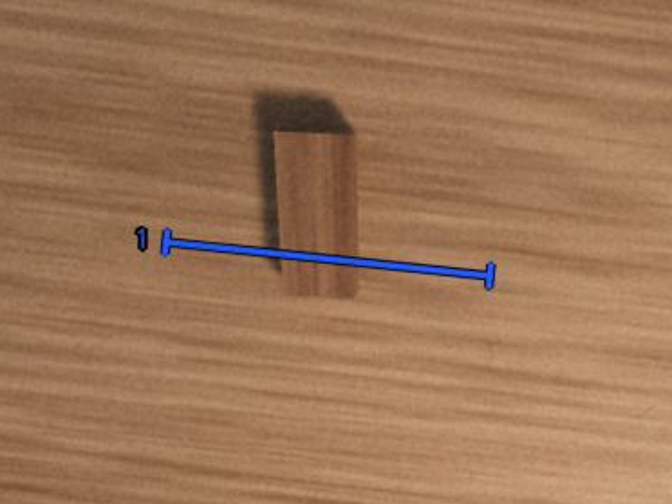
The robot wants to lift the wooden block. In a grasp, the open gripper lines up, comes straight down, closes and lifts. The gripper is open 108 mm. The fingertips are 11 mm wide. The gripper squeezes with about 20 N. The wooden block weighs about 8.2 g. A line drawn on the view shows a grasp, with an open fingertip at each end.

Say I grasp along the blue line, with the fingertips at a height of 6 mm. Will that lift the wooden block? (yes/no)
yes
